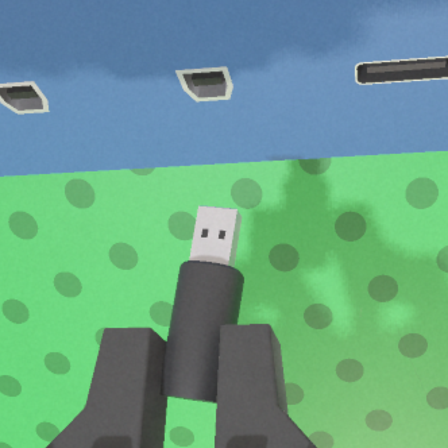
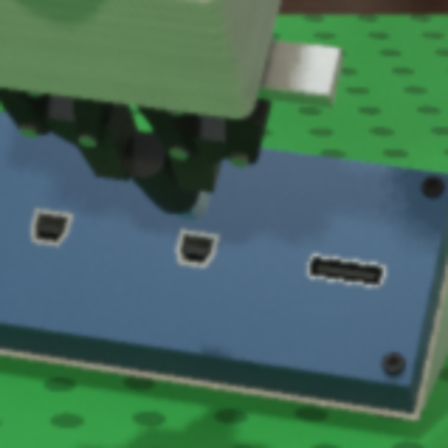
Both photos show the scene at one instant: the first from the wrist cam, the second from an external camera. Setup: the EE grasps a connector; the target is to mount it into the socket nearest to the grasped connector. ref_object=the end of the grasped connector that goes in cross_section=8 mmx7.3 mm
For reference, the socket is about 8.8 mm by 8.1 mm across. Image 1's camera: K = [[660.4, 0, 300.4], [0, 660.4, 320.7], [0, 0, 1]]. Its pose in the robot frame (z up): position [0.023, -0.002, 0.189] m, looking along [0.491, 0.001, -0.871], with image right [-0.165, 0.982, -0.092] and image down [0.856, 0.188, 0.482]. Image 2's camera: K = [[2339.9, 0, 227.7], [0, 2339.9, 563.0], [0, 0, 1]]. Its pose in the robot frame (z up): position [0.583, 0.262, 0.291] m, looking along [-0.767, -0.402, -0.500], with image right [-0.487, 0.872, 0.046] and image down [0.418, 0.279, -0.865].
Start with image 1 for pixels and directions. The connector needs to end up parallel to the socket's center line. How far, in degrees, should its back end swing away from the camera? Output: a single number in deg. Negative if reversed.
-11

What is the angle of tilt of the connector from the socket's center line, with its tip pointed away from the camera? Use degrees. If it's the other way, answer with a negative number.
-11

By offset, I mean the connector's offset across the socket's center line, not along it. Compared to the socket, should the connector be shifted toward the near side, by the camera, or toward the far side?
Toward the near side, 1 mm.
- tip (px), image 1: [222, 212]
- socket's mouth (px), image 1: [207, 84]
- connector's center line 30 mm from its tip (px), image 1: [198, 357]
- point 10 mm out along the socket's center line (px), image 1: [204, 123]
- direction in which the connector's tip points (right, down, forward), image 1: [0.14, -0.98, 0.17]
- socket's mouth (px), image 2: [196, 249]
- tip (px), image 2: [193, 207]
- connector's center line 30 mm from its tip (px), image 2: [155, 165]
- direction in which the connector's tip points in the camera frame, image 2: [0.31, 0.21, 0.93]
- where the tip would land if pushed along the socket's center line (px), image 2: [210, 258]
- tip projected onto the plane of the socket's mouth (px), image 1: [229, 90]
